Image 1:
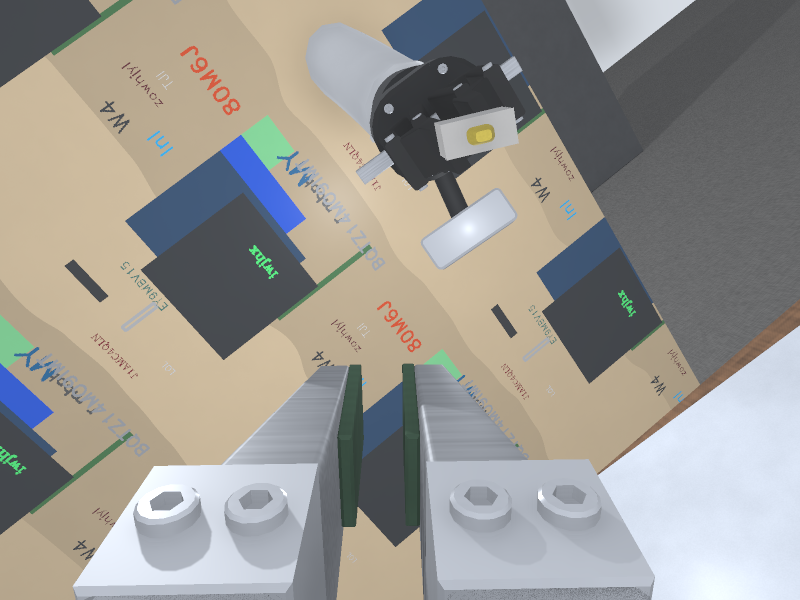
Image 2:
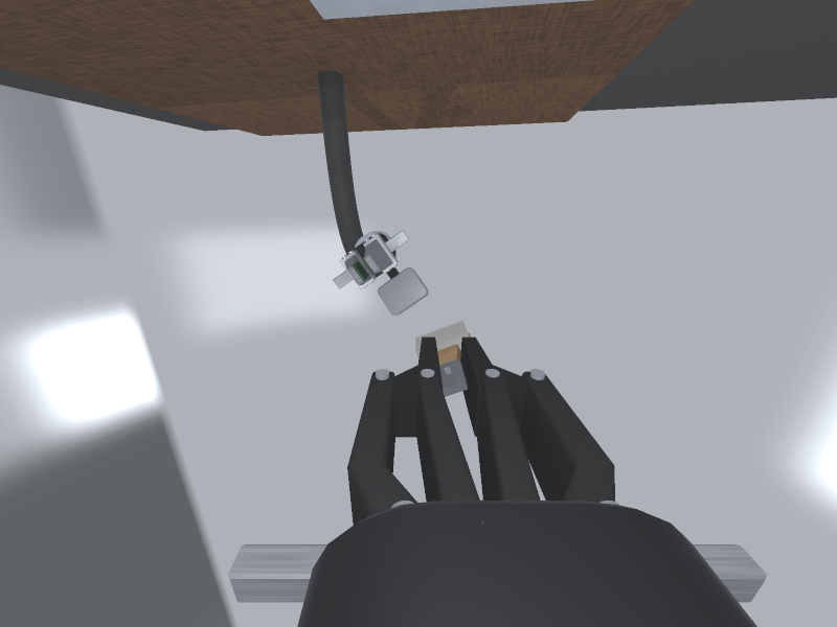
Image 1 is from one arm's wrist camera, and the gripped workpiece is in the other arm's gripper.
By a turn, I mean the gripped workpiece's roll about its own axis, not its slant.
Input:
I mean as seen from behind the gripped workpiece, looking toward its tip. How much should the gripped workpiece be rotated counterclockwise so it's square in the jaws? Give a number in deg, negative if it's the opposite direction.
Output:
-22
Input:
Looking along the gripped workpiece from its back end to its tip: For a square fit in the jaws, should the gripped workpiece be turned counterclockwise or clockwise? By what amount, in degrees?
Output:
22° clockwise
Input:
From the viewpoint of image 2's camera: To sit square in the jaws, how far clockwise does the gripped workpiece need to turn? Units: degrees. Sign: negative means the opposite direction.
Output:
22
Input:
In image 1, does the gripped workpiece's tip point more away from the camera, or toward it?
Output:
Toward
